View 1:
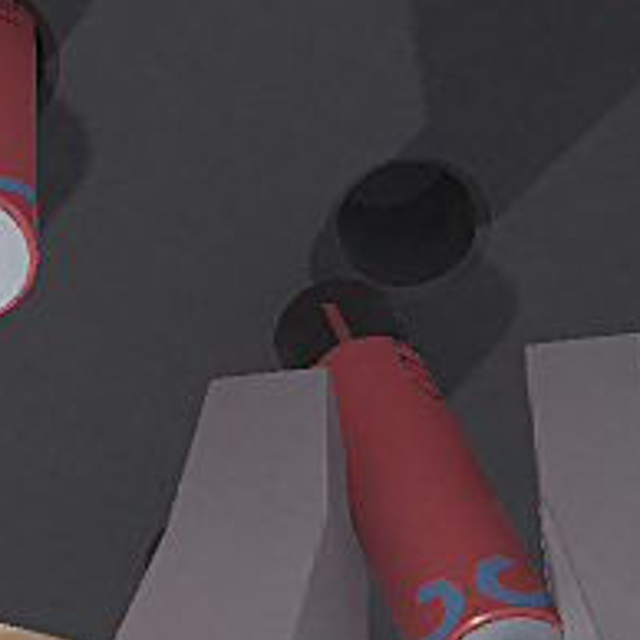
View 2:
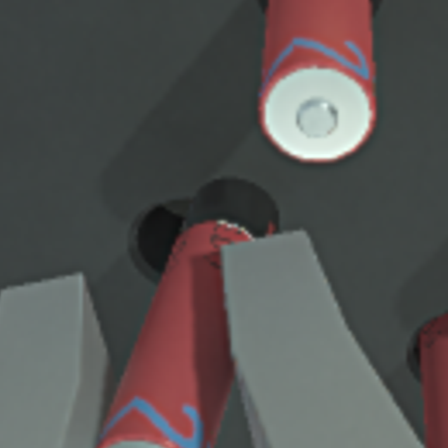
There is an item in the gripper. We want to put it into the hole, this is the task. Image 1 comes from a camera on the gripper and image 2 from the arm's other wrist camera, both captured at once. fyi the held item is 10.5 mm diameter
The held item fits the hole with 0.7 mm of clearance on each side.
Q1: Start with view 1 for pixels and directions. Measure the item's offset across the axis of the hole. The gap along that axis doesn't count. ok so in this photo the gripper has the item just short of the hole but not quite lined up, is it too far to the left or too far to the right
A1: too far to the left

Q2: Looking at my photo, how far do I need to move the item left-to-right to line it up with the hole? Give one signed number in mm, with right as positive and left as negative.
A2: +8.0 mm

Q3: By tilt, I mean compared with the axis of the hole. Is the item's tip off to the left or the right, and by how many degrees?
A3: The left, 8°

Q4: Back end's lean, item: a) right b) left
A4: a

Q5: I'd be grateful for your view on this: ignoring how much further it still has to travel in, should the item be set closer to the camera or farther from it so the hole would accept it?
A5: closer
